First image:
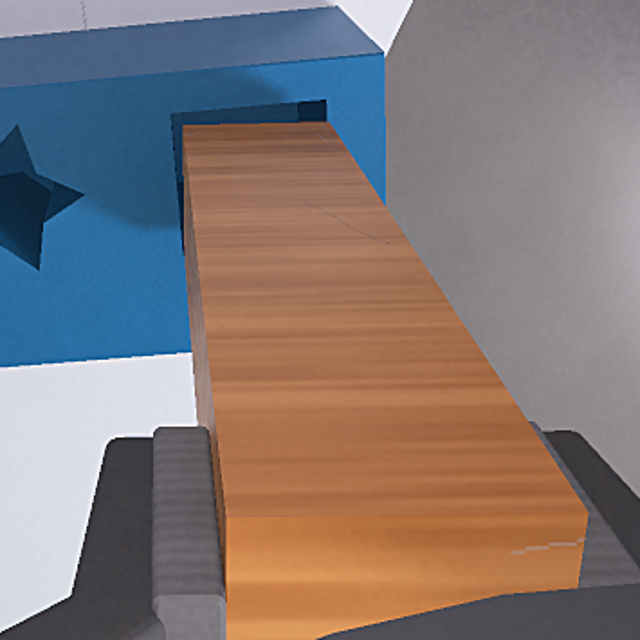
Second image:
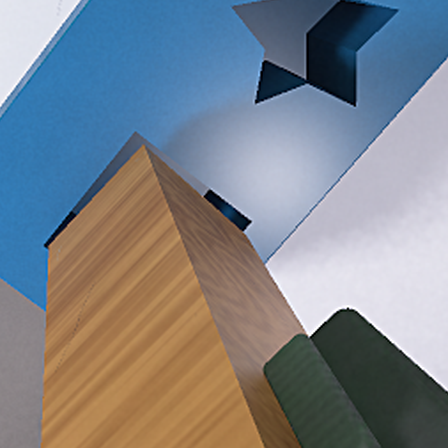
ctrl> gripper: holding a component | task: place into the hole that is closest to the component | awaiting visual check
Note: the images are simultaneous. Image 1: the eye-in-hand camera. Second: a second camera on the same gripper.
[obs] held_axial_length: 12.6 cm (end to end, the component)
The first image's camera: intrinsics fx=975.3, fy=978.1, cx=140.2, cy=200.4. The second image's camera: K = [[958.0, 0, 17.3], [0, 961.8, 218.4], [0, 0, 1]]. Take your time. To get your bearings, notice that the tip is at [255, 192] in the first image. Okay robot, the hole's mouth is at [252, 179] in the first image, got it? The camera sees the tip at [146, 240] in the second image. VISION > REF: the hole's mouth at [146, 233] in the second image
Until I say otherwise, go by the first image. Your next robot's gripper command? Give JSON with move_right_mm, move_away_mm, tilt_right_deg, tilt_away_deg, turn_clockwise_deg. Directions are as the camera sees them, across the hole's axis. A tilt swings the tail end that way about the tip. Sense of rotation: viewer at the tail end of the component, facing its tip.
{"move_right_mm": 0.2, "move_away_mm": -0.5, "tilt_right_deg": 0, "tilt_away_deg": 2, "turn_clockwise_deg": -4}
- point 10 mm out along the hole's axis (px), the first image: [257, 196]
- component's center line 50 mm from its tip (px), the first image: [285, 293]
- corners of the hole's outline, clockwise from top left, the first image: [170, 113], [326, 99], [330, 243], [182, 255]
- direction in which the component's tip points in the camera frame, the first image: [0.01, -0.33, 0.94]
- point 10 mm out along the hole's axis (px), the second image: [149, 247]
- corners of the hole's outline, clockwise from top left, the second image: [135, 131], [252, 221], [157, 331], [43, 245]
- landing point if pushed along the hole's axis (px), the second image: [145, 231]
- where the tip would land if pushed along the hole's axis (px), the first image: [252, 182]

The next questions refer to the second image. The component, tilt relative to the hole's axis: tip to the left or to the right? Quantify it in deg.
left, 1.0°
